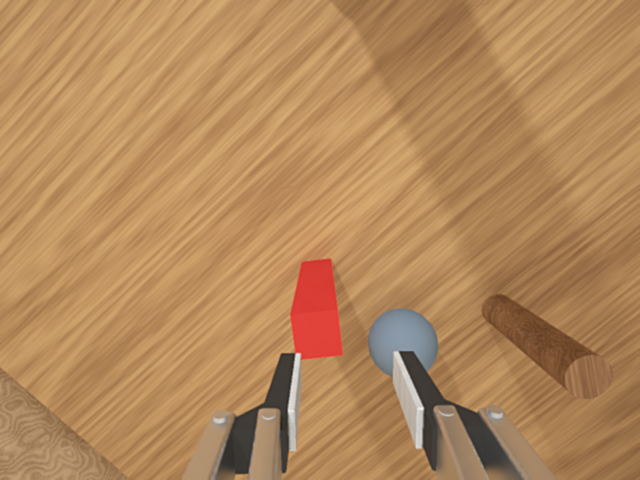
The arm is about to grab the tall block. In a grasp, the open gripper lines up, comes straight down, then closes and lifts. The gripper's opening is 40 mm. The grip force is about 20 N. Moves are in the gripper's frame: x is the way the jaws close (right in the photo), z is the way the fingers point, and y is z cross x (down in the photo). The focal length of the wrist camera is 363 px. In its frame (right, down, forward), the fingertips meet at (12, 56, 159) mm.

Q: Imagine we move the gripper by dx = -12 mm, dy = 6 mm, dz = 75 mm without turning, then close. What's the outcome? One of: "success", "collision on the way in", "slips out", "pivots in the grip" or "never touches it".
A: success

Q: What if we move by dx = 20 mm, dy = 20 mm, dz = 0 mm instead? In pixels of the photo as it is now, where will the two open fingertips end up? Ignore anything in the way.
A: (347, 409) and (437, 407)

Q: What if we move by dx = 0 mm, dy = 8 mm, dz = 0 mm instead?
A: (302, 385) and (392, 383)

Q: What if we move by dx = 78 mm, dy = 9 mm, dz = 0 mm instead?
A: (478, 385) and (569, 383)

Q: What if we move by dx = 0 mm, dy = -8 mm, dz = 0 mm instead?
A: (300, 350) and (393, 349)
